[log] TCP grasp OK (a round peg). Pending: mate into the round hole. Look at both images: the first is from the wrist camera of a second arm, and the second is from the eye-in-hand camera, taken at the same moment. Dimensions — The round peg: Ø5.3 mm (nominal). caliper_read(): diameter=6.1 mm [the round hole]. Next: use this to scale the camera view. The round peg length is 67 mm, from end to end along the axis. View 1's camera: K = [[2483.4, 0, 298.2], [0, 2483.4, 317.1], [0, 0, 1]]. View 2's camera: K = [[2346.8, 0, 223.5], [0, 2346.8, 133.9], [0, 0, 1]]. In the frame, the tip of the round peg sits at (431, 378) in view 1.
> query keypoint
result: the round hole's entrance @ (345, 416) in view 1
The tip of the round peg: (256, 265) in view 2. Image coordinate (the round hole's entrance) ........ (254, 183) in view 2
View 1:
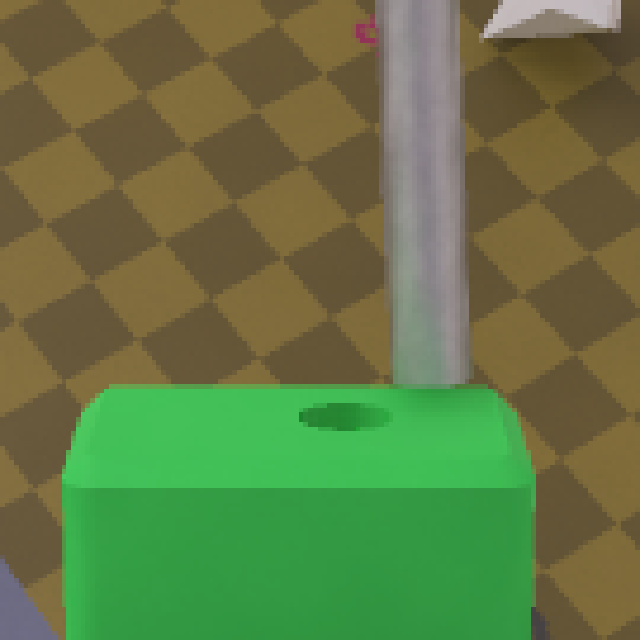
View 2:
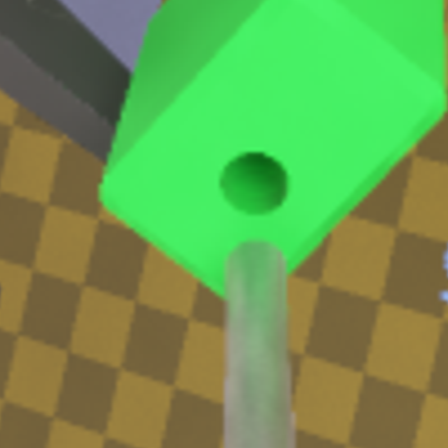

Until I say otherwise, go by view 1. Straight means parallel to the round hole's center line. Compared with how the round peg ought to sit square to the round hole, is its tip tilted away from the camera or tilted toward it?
Toward it
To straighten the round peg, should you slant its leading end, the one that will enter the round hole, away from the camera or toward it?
away
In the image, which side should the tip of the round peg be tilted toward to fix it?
Left
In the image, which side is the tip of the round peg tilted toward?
Right
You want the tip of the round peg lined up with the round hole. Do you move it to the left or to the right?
Left
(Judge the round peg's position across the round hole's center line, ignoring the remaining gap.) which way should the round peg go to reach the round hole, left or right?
left
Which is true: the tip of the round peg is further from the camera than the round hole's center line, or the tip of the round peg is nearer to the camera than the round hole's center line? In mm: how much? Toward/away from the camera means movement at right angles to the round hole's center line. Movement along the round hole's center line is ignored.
5.1 mm further
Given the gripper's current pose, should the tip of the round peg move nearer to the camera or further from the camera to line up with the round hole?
Nearer
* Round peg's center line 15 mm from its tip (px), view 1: (422, 148)
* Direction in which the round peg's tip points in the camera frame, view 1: [0.05, 0.98, 0.19]
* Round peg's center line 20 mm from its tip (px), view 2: (257, 377)
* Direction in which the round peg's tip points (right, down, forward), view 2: [0.01, -0.40, 0.92]
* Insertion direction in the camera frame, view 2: [0.08, -0.40, 0.91]
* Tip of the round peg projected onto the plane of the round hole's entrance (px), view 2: (256, 260)
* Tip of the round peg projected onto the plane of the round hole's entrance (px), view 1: (431, 395)
